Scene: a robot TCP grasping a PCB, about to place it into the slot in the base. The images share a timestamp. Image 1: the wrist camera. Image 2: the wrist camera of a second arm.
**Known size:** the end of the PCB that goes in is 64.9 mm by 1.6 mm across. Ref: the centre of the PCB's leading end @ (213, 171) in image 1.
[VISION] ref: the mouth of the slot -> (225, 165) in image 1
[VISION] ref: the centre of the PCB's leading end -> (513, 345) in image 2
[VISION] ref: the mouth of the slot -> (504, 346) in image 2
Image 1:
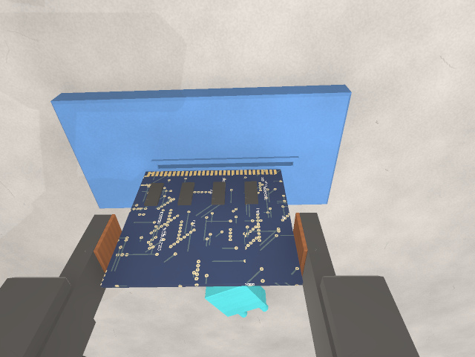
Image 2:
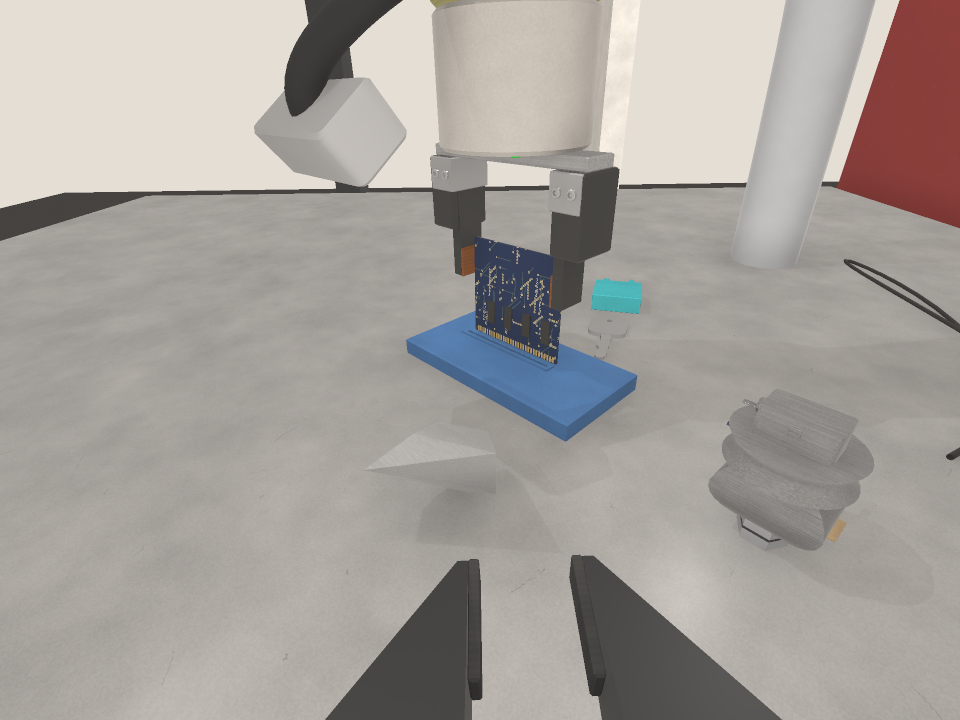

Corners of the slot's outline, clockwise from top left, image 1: (158, 165), (291, 162), (291, 166), (159, 169)
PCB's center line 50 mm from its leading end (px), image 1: (204, 260)
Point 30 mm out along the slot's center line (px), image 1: (221, 209)
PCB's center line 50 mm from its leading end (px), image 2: (515, 263)
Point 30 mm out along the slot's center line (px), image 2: (504, 300)
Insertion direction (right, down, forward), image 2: [0.02, 0.87, 0.50]
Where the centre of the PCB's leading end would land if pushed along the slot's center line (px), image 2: (513, 348)
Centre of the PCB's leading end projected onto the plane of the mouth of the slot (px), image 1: (213, 168)
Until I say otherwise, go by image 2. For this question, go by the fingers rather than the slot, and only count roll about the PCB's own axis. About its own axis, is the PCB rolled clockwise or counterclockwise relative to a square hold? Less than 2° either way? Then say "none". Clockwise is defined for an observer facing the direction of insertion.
none
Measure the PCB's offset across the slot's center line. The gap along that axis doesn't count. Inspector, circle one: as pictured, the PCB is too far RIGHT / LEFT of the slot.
Right
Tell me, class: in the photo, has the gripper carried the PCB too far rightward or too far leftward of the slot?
It has carried it too far rightward.
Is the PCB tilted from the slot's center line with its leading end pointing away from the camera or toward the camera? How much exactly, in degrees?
Toward, 2°
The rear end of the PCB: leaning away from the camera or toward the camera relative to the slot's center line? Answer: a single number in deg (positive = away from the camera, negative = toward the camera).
2
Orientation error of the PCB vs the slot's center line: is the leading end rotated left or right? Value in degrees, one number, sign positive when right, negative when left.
-1
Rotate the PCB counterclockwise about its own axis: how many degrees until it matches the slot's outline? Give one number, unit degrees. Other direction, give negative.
1
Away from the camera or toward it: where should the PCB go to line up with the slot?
Away from it
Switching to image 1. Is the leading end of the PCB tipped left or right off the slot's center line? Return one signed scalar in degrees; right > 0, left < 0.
-1
